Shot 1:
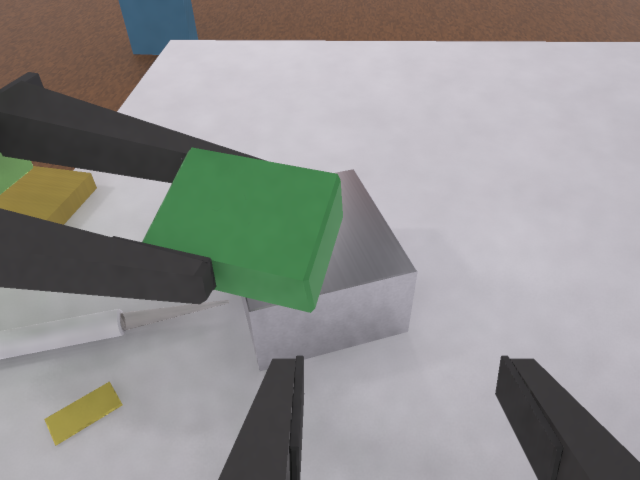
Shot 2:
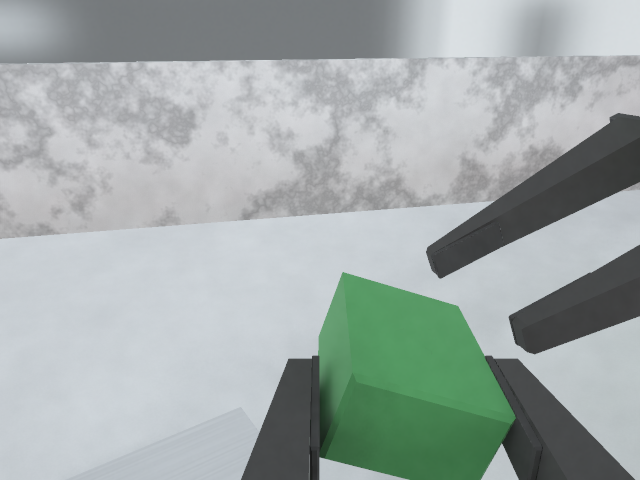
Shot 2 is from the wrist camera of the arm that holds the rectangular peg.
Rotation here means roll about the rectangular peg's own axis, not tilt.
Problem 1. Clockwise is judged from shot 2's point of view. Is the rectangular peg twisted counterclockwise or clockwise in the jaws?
clockwise
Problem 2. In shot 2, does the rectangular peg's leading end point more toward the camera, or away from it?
away
